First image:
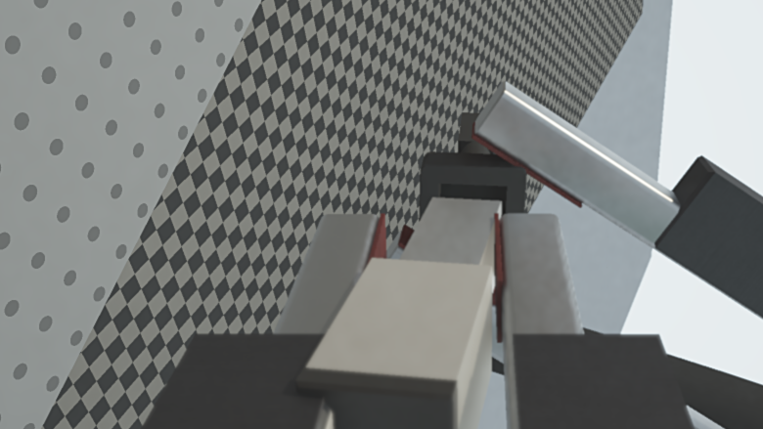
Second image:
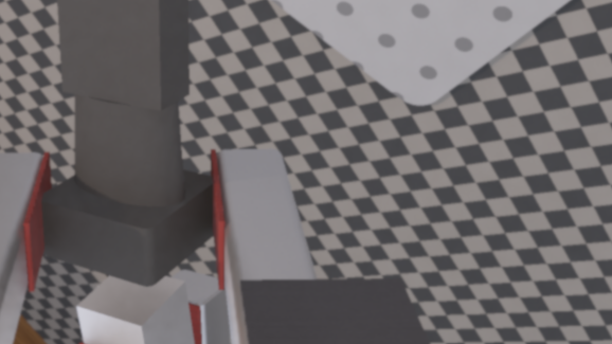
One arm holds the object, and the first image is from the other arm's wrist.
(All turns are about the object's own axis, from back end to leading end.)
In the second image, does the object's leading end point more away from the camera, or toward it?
Away
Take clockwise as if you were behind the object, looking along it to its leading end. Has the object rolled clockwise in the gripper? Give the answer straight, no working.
Yes
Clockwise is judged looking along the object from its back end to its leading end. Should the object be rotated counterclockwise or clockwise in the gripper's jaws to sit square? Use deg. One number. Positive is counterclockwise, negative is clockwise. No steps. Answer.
31.5
